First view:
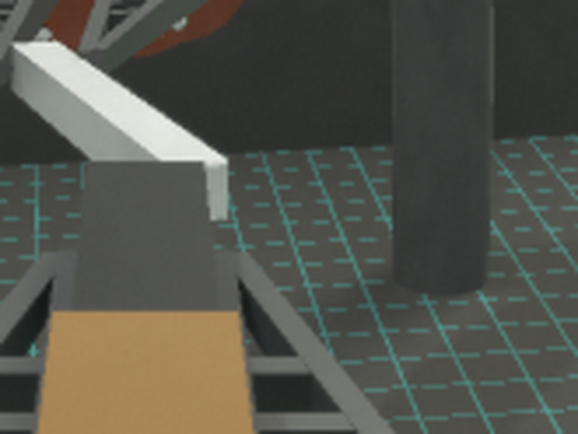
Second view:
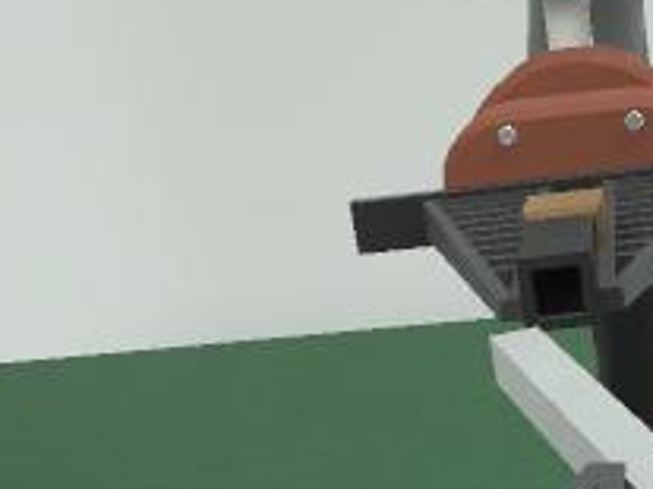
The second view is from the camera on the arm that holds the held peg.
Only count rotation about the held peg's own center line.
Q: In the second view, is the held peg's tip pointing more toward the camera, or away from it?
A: away
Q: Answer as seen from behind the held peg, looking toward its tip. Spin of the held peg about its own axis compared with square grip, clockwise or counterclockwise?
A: counterclockwise
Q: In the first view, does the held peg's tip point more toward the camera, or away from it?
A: toward
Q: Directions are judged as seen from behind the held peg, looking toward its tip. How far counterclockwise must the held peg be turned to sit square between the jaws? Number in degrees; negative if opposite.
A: -6.9
